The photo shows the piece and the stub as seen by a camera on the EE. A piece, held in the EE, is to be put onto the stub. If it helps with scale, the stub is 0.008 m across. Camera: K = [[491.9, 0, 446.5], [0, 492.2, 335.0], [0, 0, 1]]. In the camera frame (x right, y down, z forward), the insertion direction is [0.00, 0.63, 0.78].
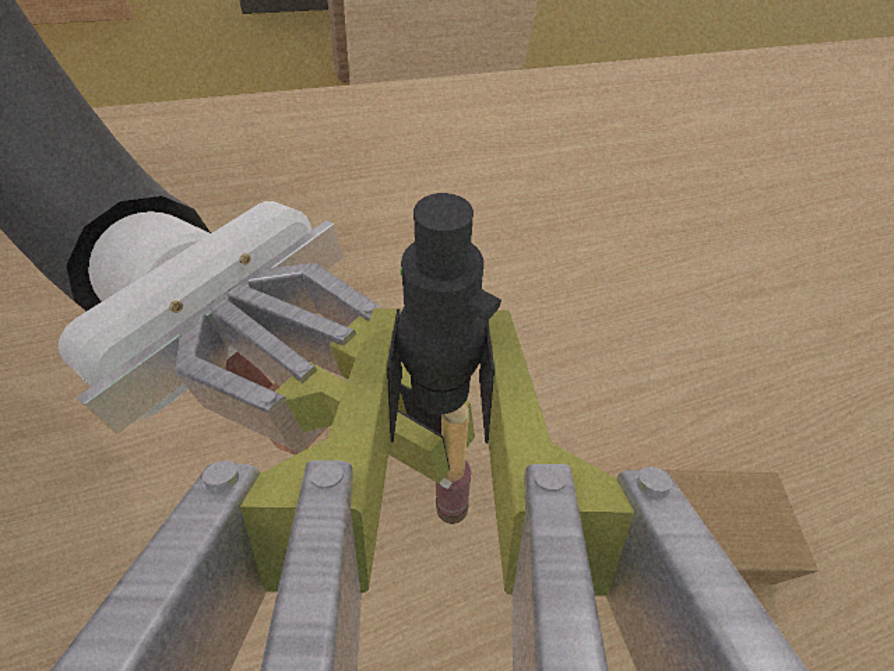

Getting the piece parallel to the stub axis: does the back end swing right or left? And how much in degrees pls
1° left
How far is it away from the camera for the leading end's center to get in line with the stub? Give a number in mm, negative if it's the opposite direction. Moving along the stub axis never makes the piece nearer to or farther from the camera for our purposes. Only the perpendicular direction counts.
-0.7
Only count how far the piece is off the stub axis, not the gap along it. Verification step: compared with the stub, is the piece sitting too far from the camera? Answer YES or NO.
YES
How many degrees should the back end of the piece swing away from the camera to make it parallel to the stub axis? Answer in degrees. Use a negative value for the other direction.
1
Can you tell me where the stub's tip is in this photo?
(455, 410)
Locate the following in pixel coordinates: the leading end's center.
(440, 389)
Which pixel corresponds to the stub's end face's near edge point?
(455, 420)
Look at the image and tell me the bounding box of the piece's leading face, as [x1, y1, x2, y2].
[411, 365, 469, 415]
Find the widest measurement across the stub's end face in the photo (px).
23
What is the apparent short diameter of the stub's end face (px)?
20
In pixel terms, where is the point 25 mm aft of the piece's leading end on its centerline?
(441, 332)
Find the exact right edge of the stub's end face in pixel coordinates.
(466, 410)
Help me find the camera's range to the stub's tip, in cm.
14.2 cm
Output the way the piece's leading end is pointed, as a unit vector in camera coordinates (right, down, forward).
[-0.02, 0.62, 0.79]
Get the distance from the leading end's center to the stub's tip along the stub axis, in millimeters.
9.7
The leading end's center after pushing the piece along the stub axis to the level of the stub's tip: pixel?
(440, 407)
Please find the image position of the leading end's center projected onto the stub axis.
(455, 391)
